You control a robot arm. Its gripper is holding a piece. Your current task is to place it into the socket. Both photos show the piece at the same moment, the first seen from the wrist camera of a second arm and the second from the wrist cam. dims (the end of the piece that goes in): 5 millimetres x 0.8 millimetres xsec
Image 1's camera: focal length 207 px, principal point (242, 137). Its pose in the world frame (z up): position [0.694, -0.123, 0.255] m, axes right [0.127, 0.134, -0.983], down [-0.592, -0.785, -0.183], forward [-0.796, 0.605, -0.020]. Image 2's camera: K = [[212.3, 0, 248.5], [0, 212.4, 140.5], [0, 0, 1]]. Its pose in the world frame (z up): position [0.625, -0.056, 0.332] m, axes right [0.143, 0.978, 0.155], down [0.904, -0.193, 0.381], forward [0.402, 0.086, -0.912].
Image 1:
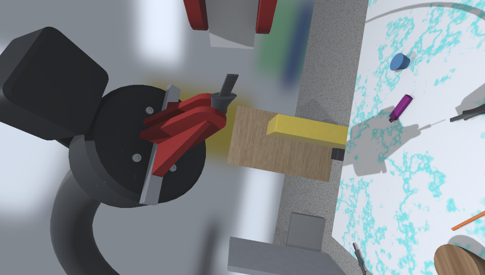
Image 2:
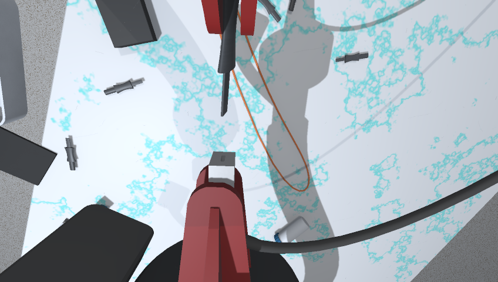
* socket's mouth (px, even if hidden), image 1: (232, 37)
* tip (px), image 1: (232, 74)
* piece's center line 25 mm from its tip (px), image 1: (219, 105)
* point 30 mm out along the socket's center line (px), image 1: (233, 96)
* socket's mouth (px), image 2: (223, 158)
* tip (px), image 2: (224, 113)
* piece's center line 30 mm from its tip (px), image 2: (230, 11)
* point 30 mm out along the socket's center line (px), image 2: (224, 72)
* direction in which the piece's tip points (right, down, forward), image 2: [-0.12, 0.82, 0.56]
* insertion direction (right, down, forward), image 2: [-0.05, 0.95, 0.32]
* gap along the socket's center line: 16.6 mm
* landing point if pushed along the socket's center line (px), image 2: (223, 158)
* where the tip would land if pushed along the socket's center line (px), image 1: (232, 37)
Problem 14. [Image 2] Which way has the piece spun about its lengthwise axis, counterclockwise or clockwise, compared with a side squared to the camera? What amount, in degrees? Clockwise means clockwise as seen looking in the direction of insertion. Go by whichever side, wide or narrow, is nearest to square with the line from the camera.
Can't tell exactly from this view: somewhere between 23 degrees clockwise and 10 degrees counterclockwise. I'd look again from closer, or from another side.
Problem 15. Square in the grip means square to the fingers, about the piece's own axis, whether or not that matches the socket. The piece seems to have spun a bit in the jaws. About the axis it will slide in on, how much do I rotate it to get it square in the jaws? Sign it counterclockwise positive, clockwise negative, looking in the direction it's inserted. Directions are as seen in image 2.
15°
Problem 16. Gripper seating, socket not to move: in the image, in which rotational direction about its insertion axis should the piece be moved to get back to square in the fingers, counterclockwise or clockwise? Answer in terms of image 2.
Counterclockwise
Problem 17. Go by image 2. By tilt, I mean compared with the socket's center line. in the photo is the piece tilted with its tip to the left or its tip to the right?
left
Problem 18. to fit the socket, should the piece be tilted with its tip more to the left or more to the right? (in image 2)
right
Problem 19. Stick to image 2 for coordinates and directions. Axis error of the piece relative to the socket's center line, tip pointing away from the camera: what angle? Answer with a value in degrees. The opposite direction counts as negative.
16
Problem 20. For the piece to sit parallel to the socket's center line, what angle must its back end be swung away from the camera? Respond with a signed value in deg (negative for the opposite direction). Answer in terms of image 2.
16
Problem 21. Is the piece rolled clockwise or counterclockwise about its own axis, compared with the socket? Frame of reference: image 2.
clockwise
